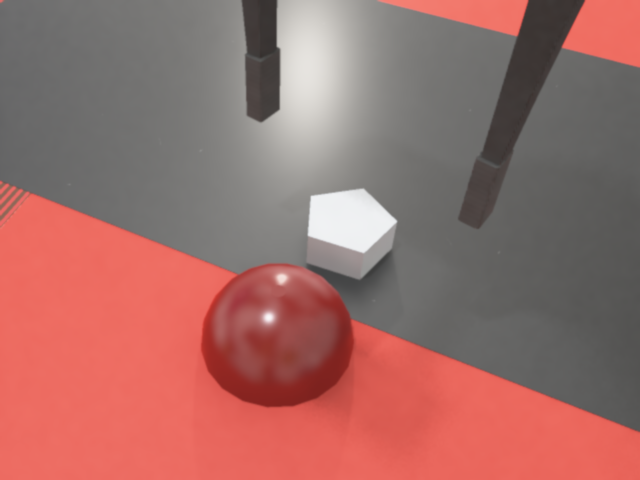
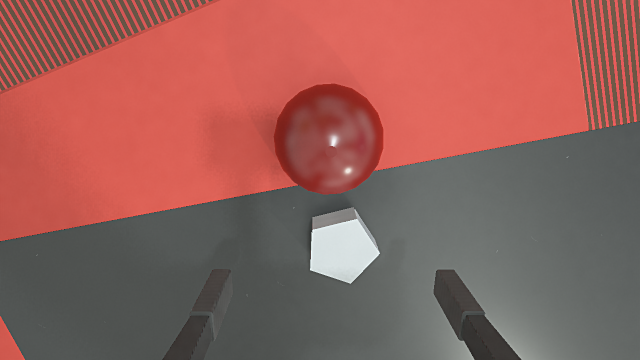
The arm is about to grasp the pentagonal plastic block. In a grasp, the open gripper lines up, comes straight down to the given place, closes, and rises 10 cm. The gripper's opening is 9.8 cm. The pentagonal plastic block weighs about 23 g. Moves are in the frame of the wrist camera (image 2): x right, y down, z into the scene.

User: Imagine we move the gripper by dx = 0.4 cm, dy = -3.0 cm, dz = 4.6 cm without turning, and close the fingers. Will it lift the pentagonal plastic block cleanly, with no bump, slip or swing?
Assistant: No

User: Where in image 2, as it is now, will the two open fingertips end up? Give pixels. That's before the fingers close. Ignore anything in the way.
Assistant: (258, 211) and (415, 211)

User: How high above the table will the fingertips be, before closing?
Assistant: 1.3 cm
